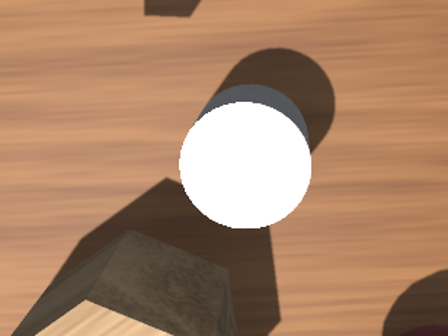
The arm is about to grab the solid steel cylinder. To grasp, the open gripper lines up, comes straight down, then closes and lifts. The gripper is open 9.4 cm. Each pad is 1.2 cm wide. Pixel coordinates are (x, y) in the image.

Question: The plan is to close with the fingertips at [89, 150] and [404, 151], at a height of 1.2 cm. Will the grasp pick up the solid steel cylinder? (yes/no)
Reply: yes
